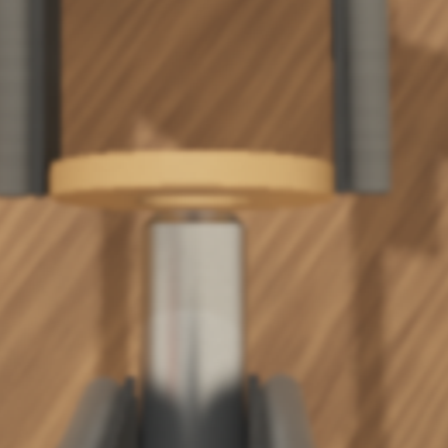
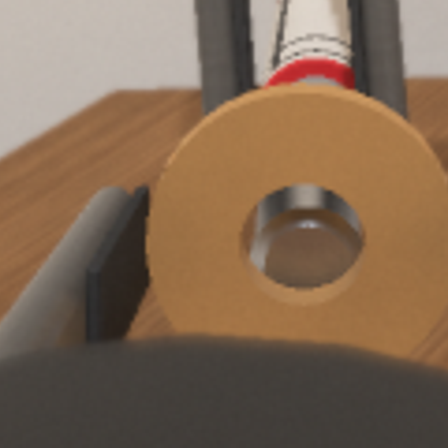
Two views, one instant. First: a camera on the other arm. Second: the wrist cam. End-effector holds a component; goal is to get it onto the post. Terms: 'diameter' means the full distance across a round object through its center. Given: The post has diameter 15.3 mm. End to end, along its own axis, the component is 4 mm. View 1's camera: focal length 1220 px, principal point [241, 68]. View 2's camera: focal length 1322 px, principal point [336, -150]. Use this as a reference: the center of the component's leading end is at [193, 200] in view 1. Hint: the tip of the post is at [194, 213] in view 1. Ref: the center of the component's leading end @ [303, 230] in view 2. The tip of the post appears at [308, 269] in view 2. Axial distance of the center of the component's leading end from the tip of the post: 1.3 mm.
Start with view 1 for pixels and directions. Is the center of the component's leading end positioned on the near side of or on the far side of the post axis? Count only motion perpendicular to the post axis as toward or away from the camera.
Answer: Near side

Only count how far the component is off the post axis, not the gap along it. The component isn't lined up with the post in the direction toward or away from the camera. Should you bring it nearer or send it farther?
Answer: Farther
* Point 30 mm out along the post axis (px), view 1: [195, 9]
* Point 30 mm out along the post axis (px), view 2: [302, 391]
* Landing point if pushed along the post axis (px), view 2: [304, 226]
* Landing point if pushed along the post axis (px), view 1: [193, 210]
